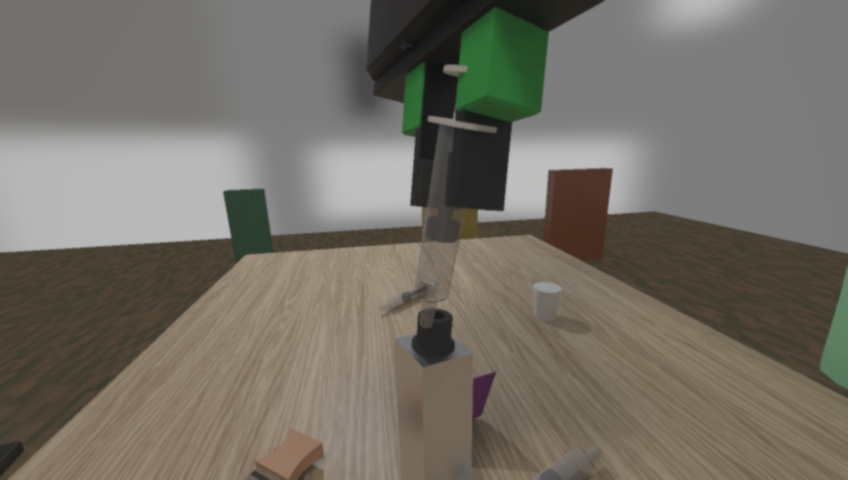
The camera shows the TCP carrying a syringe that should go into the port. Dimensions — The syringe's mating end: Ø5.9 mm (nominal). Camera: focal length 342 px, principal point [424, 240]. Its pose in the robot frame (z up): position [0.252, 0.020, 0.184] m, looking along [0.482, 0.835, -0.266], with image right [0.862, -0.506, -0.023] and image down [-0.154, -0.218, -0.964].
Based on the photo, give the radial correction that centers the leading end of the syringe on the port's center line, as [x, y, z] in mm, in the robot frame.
[9.0, 7.0, -0.9]
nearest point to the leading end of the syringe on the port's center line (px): [435, 313]
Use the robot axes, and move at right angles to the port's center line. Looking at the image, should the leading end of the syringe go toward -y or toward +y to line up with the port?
+y
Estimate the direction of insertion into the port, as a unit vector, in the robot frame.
[-0.10, 0.00, -0.99]
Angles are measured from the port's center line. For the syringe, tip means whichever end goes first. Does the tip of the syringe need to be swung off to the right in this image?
Yes.
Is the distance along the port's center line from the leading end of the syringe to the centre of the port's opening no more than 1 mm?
yes
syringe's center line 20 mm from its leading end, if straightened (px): [429, 277]
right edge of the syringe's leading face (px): [431, 325]
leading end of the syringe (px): [425, 324]
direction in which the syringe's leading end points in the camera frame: [-0.14, 0.92, 0.35]
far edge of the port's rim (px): [435, 311]
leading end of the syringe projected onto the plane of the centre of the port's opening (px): [425, 325]
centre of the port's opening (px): [435, 315]
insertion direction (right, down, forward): [-0.06, 0.97, 0.22]
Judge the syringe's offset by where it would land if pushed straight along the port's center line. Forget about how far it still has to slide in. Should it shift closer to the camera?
No
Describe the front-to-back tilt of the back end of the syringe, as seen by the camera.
Leaning toward the camera
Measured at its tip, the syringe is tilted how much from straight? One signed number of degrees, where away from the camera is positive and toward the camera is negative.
+8°
